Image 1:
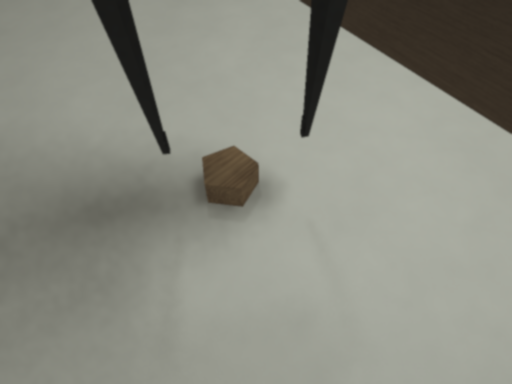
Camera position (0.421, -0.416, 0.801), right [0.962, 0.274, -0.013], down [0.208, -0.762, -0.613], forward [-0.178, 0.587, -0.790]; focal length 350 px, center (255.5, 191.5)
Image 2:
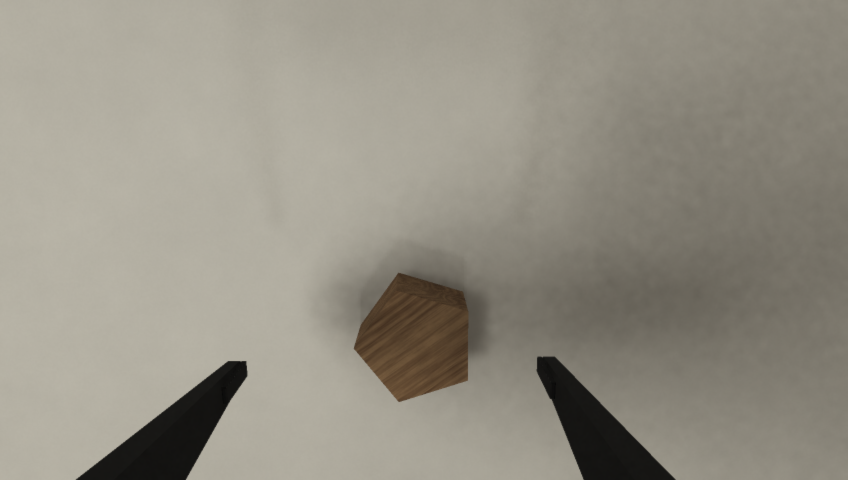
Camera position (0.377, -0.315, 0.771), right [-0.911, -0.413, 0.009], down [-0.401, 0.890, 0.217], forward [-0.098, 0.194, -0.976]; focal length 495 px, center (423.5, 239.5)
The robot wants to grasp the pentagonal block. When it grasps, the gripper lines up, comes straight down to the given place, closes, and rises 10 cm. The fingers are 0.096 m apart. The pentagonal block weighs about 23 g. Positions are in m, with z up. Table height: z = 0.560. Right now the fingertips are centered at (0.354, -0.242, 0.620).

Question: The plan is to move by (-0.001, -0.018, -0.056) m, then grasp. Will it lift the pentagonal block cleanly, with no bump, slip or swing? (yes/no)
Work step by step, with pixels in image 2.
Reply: Open fingertips: (307, 275) and (528, 272)
Their height above the table: 0.004 m
Way in: clear.
The fingers overlap it by 0.021 m from their tips.
They meet a corner or a slope.
That's too steep for friction to hold.
Answer: no
